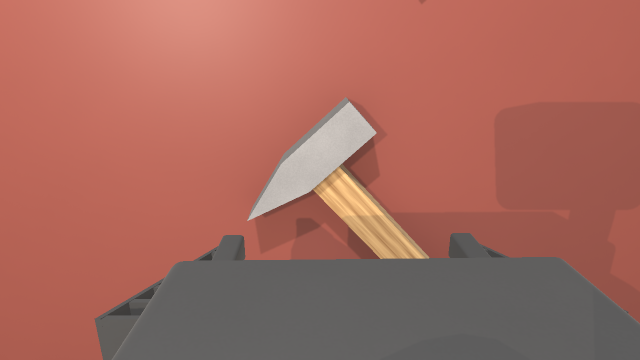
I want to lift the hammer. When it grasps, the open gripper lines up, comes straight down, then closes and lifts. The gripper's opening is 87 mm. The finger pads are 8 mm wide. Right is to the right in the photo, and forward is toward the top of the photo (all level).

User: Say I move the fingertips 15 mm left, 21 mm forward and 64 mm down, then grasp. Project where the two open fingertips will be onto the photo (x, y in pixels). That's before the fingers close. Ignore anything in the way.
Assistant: (234, 160) and (389, 158)

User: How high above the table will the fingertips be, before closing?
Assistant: 11 mm

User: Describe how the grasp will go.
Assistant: It's held firmly, and lifts cleanly.

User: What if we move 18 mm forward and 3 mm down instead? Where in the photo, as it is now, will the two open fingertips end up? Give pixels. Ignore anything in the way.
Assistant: (243, 204) and (451, 202)

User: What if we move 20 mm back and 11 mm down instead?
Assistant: (251, 274) and (436, 272)

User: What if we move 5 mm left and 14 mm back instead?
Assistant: (234, 275) and (433, 272)

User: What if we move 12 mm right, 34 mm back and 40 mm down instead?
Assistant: (282, 267) and (440, 265)

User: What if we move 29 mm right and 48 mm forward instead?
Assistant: (313, 134) and (535, 133)

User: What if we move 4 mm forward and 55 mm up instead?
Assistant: (213, 321) and (510, 317)

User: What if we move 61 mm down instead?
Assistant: (262, 196) and (414, 195)
